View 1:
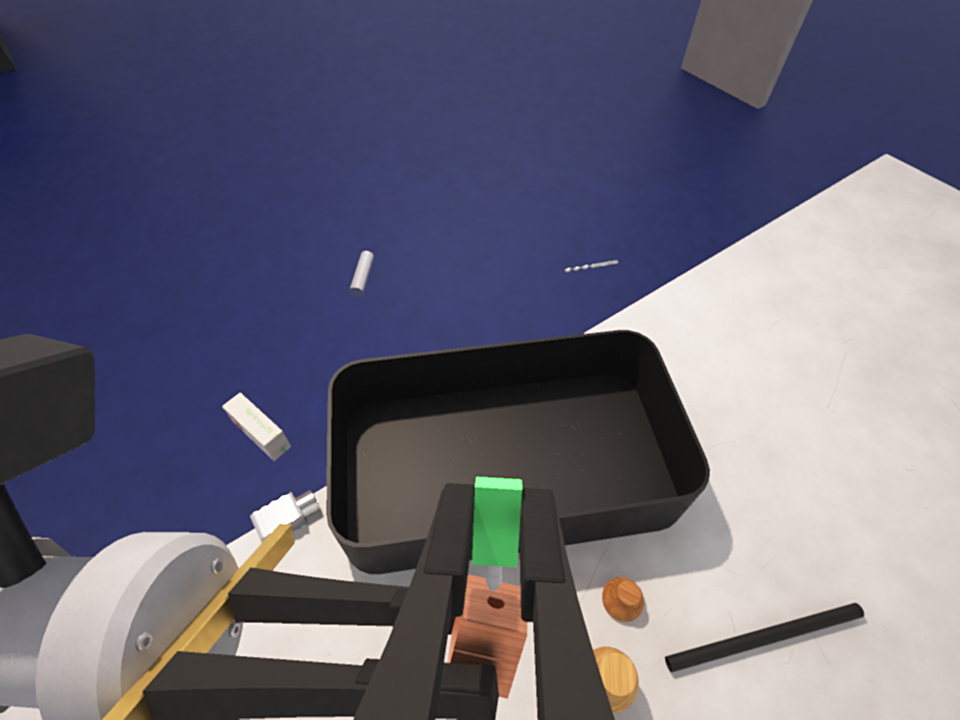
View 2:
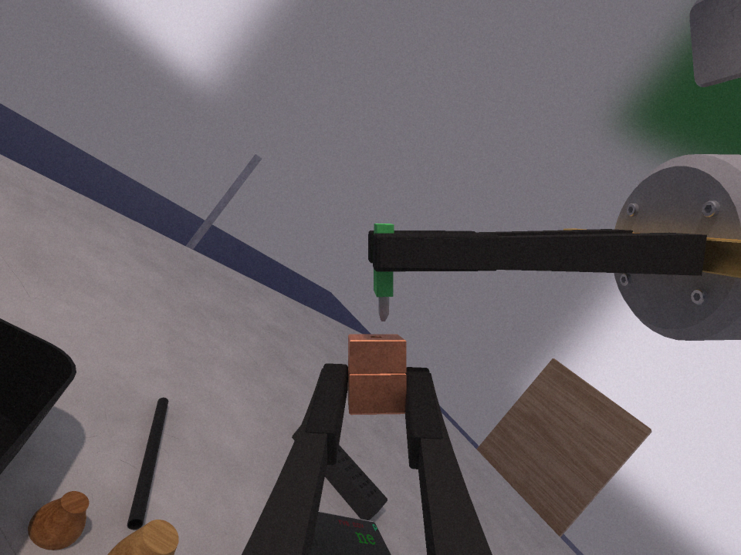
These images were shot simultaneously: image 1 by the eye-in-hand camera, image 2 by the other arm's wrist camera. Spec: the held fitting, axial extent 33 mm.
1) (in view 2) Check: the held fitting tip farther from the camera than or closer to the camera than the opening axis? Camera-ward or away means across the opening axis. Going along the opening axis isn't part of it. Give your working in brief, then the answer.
View 2: leading end at x=382, y=320, opening at x=375, y=336
View 1: leading end at x=493, y=589, opening at x=495, y=601
Let g be the gap along the axis, d the offset away from view 2's camera, and s the offset to the right in view 2
s ≈ 2.4 mm
In view 2 it looks 5.5 mm out along the axis: 0.99 g + 0.11 d = 5.5
In view 1 it looks -1.6 mm across the axis (right is positive): 1.0 d + 0.06 s = -1.6
Solving: g = 5.7 mm, d = -1.7 mm
Answer: closer
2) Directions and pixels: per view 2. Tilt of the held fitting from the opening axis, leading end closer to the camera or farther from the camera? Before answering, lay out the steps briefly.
If it were straight, the held fitting would be seen about 86° from end-on
It's seen about 75° from end-on
Its back end leans 86 - 75 = 11° closer to the camera, so its leading end points farther from the camera
Answer: farther
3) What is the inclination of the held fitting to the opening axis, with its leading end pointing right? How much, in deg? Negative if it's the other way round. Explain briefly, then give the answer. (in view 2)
Leading end at x=382, y=320
30 mm back along its center line: x=383, y=232
If it were straight, that would be at x=383, y=233
The difference has a component of 0.2 px right
At about 2.97 px/mm, that's 0.2 / 2.97 = 0.1 mm
Its back end leans asin(0.1 / 30) = 0° that way
Answer: 0
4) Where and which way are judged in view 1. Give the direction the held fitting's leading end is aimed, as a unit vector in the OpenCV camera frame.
[-0.04, 0.96, 0.27]
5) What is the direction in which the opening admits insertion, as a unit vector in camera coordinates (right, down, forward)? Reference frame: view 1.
[-0.22, 0.93, 0.28]
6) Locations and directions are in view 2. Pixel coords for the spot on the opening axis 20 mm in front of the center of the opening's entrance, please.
x=376, y=279
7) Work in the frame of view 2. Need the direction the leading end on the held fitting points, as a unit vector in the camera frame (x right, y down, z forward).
[-0.01, 0.99, 0.15]
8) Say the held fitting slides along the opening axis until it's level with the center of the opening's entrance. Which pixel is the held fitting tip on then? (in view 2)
x=382, y=337
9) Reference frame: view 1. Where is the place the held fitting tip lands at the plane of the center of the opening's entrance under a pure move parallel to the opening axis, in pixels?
x=488, y=605
